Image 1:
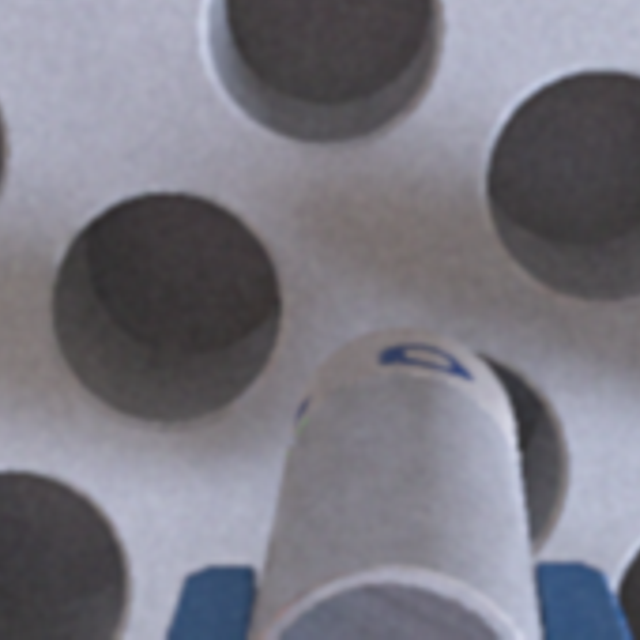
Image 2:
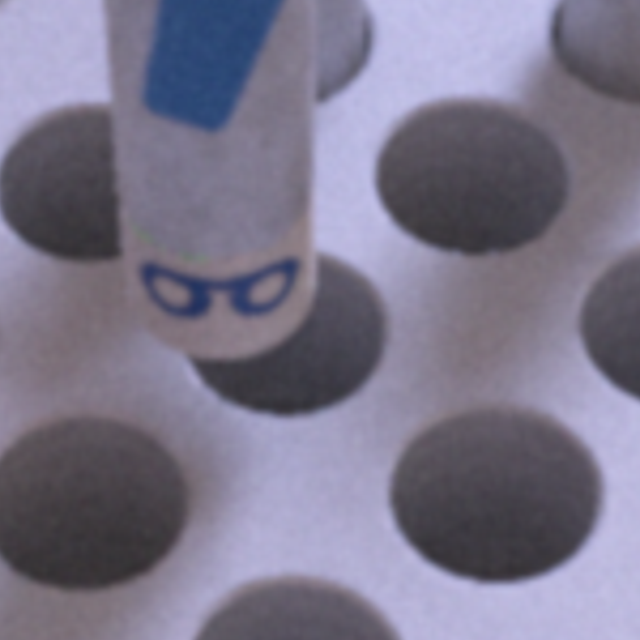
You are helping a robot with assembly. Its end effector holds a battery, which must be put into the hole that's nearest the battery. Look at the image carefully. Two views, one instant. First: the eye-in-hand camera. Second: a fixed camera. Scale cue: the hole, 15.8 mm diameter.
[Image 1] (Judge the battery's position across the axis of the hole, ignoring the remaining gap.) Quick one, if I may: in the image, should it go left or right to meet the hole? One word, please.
right
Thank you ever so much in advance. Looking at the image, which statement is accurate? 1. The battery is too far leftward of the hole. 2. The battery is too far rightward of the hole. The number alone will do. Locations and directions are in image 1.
1
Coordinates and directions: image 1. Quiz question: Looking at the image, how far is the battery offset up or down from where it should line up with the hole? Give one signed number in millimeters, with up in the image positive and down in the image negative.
+4.2 mm
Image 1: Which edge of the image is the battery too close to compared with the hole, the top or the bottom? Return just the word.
top
